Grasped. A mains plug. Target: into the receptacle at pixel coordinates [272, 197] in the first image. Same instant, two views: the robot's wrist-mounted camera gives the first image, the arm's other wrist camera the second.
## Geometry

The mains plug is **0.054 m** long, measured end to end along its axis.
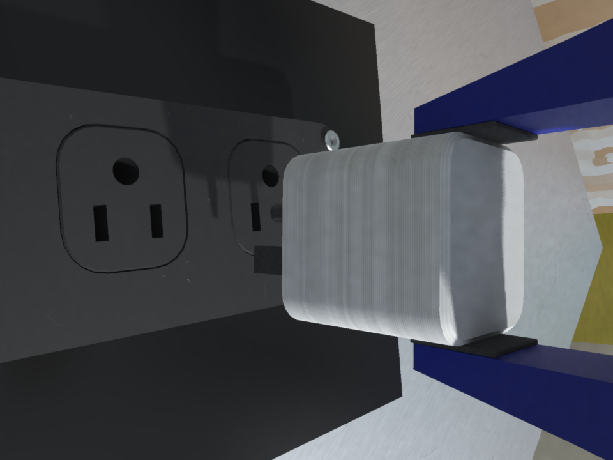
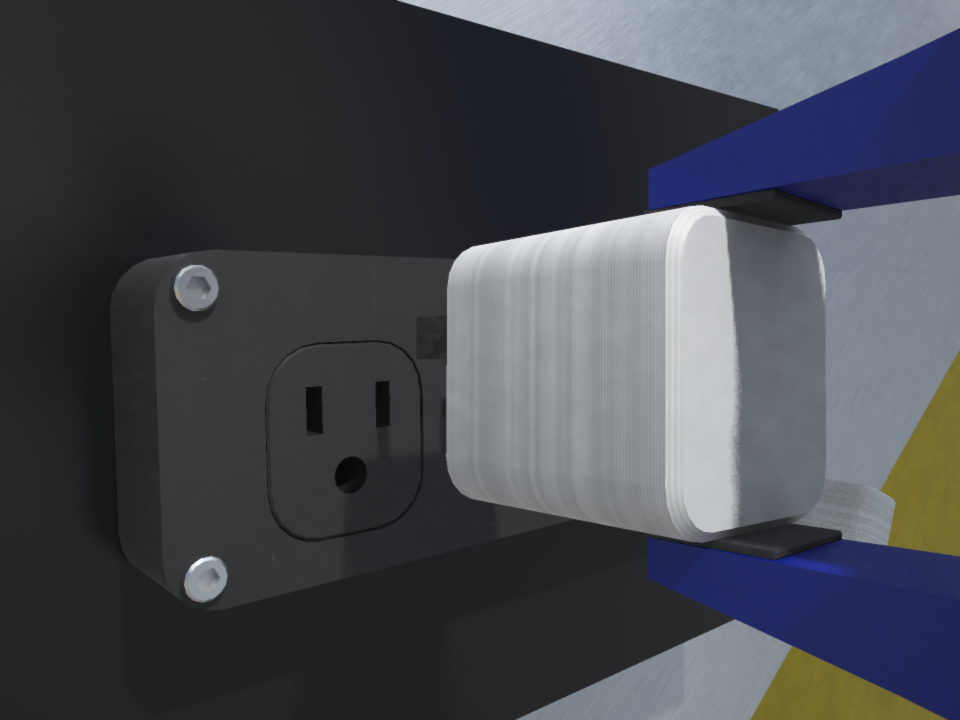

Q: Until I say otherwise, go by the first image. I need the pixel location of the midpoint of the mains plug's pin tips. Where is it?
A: [276, 237]

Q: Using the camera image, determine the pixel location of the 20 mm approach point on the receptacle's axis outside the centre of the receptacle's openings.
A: [325, 189]

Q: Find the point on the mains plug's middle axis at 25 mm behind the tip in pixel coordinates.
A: [357, 237]

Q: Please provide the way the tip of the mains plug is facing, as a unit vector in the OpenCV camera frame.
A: [-0.71, 0.00, 0.70]

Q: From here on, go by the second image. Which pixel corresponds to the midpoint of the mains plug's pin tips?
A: [451, 372]

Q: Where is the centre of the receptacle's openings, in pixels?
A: [350, 438]

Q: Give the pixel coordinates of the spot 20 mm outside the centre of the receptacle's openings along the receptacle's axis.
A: [424, 455]

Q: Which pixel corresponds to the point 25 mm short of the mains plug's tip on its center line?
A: [566, 372]

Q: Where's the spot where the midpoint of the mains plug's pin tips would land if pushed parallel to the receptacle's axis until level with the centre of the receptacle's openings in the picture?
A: [405, 368]

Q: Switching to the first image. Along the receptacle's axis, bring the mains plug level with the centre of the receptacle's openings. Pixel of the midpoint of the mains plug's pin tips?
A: [243, 239]

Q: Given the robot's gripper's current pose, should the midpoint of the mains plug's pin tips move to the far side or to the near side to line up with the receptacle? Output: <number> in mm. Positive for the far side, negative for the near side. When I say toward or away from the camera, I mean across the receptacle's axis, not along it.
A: 11.6

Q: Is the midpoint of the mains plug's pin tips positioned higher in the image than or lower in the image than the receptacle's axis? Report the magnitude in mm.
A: 10.2 mm lower

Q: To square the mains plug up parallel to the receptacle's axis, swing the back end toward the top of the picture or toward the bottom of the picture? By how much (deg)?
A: 3 deg up

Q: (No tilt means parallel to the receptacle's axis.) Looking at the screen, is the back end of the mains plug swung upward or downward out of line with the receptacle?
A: downward

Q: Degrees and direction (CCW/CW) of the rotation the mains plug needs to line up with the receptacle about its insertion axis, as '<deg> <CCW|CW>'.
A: 4 CCW

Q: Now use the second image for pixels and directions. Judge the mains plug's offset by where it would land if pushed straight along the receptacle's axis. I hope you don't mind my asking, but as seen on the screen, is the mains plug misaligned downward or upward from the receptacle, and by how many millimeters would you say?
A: Upward, 12.8 mm

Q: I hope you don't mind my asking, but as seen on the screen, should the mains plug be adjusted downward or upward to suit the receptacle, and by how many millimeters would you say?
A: Downward, 12.8 mm
